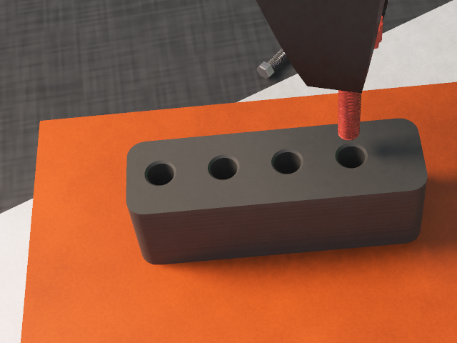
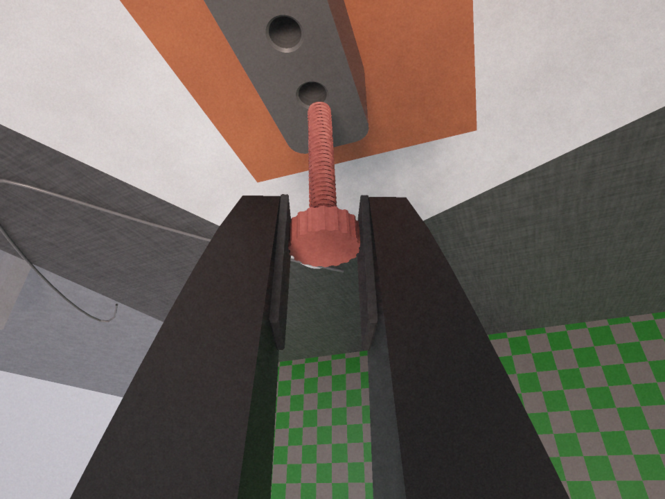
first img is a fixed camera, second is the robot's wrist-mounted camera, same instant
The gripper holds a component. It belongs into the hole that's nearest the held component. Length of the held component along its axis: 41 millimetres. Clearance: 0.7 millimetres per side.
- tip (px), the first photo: [348, 132]
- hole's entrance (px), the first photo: [351, 155]
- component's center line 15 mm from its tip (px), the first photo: [349, 94]
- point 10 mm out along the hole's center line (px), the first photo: [351, 132]
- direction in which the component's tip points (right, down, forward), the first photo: [0.07, 0.62, 0.78]
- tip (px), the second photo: [319, 110]
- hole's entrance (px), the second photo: [312, 96]
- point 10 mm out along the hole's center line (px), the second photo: [311, 122]
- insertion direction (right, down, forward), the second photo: [0.00, -0.85, 0.53]
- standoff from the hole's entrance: 7.3 mm
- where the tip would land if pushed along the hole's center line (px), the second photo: [319, 91]
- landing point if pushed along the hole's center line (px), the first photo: [348, 149]

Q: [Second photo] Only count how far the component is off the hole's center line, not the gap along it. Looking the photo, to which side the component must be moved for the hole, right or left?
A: Left

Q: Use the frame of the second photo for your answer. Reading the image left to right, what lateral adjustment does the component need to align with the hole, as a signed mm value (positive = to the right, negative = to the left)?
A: -1.9 mm

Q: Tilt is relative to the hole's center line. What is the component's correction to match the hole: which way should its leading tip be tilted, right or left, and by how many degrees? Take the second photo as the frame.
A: Right, 2 degrees

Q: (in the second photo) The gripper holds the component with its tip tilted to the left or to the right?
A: The tip is tilted to the left.

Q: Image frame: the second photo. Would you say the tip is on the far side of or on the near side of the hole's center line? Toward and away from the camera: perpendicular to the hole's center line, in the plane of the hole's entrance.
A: near side

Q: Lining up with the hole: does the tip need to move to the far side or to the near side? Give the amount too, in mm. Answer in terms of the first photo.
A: near side, 2.2 mm

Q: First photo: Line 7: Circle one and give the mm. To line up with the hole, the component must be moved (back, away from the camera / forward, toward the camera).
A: Forward, toward the camera, 2.2 mm
